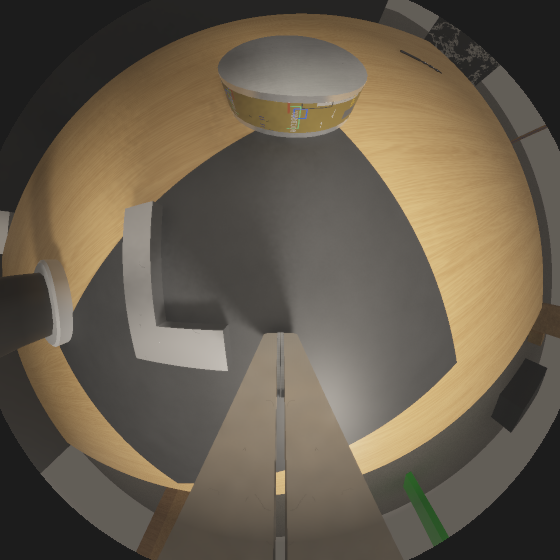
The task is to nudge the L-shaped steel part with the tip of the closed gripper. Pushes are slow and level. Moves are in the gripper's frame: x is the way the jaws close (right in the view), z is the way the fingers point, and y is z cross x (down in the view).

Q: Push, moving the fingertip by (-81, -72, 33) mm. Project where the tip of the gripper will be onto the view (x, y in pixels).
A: (147, 199)

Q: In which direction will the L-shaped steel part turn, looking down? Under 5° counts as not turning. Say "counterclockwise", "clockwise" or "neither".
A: counterclockwise

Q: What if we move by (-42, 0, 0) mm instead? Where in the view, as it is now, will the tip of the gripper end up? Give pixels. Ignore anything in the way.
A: (203, 334)

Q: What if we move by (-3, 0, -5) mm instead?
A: (274, 344)
